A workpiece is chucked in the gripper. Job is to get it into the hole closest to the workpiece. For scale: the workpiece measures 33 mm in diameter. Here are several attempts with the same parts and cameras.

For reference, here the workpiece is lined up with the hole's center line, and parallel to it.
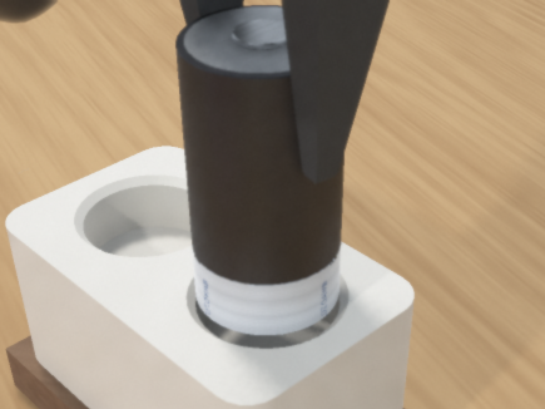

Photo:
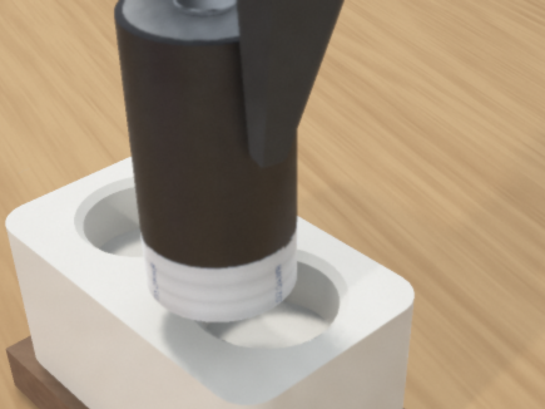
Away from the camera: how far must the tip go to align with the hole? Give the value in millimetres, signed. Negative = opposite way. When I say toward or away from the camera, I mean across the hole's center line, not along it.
5.7
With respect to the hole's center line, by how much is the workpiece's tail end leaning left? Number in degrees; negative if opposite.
0
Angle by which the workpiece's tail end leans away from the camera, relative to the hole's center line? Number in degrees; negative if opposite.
0

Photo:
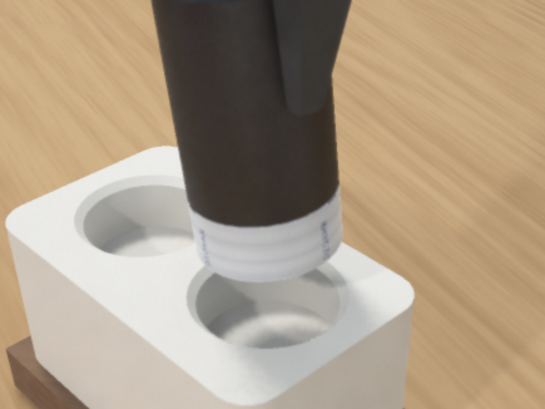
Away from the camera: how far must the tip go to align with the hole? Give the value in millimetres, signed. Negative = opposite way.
-2.4
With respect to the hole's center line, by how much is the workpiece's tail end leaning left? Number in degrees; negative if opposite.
5
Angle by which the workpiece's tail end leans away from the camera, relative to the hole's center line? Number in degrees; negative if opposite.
1

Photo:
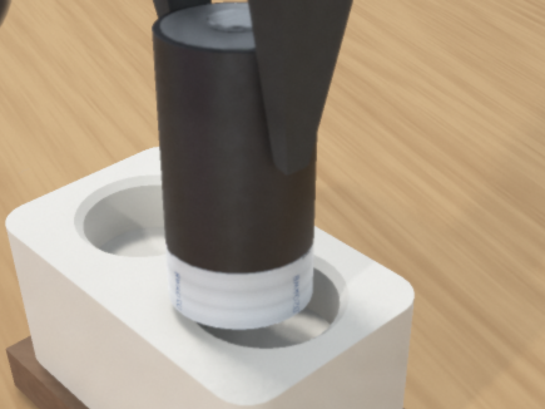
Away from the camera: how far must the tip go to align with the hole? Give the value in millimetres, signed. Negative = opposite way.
0.5
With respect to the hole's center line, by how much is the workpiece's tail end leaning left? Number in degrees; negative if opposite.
-1
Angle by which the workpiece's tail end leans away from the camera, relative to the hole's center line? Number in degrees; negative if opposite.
7

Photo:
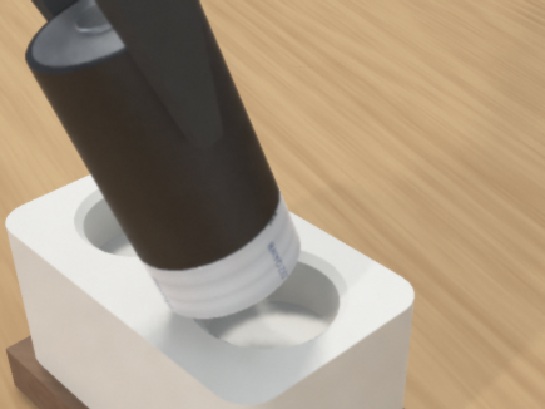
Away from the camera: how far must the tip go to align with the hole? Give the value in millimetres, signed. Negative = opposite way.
4.3
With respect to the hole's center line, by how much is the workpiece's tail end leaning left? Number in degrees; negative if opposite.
19
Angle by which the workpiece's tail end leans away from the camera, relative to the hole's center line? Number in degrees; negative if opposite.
-2

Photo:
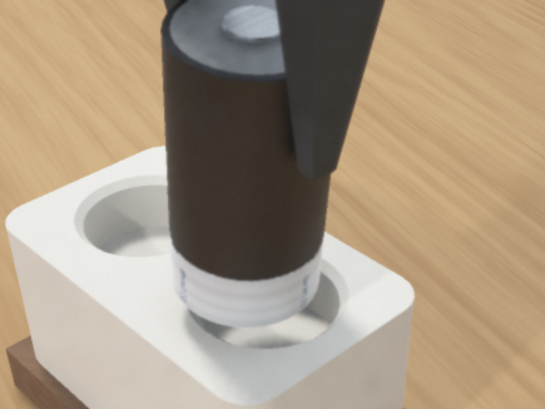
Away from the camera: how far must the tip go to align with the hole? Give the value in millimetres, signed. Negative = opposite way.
3.0
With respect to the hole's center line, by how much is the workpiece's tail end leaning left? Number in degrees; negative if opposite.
-3
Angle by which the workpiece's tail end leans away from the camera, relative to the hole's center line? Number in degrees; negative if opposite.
-7

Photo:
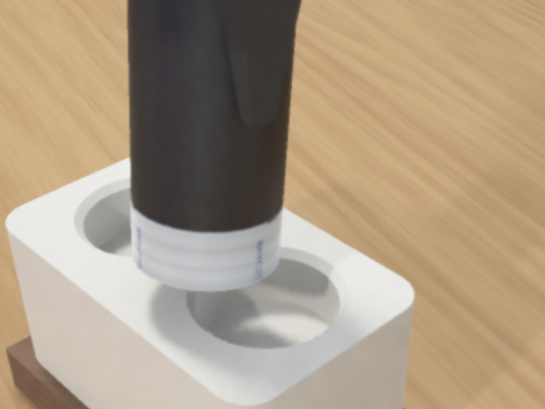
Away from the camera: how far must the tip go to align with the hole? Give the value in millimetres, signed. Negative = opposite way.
-1.5
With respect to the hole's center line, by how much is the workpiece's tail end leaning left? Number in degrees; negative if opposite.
-5
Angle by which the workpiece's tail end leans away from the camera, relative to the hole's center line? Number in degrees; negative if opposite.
8

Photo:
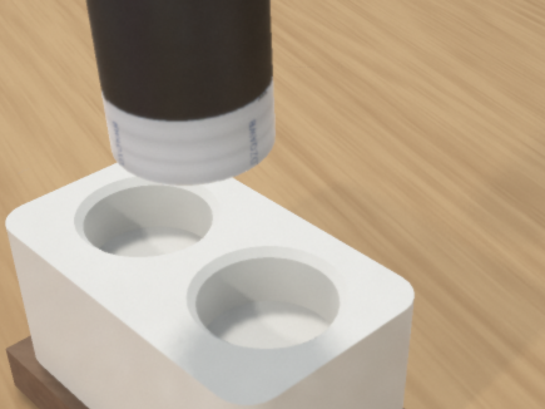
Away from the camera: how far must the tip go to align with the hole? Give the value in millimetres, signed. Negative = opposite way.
1.7
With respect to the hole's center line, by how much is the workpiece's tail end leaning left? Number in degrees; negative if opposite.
1
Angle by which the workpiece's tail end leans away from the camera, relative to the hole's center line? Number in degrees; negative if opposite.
-2
